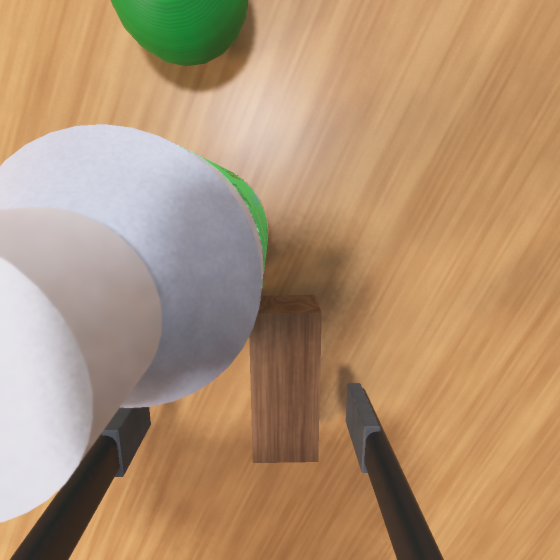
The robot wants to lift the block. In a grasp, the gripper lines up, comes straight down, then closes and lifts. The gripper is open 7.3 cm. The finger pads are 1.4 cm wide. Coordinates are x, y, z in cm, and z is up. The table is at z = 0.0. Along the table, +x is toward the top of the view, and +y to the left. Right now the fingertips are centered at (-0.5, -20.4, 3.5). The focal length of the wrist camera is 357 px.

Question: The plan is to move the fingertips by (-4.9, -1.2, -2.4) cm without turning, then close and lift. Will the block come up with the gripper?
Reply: No.

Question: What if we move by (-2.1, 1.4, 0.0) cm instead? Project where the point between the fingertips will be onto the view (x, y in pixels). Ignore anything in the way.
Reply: (212, 451)

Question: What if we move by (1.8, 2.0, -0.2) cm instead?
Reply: (192, 357)

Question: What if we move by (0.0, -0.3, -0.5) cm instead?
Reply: (256, 396)

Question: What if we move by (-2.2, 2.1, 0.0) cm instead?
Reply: (194, 455)
